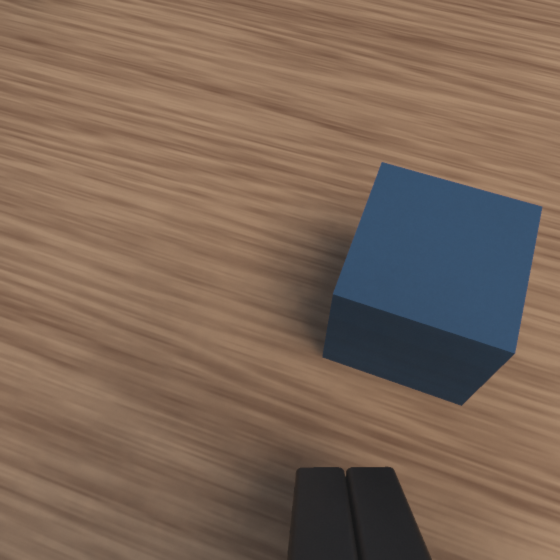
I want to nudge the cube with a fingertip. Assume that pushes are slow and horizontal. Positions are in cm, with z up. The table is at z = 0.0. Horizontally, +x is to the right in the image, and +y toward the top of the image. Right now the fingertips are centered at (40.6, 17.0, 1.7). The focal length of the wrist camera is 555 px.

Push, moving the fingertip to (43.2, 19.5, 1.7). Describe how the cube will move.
It slides, and turns counterclockwise by about 25° (seen from above).
